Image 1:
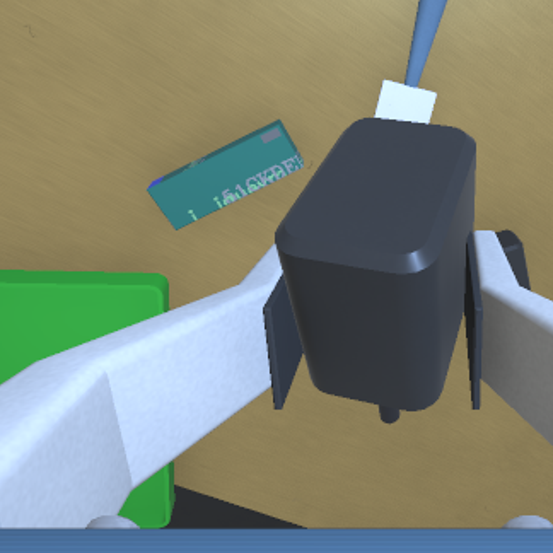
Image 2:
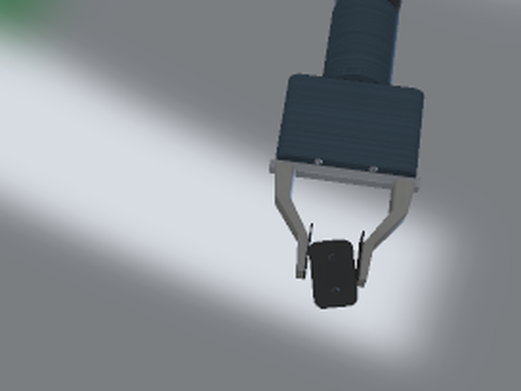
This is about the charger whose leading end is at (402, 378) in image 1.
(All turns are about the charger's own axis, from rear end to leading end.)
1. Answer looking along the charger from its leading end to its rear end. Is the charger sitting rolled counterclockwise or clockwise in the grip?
Counterclockwise
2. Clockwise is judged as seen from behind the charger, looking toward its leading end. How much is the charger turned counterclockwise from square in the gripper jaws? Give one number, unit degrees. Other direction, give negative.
-14
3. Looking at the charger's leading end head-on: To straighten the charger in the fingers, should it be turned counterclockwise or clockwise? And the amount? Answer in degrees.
14 degrees clockwise
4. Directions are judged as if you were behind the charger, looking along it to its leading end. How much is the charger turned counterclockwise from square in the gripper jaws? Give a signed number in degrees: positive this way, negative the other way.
-14
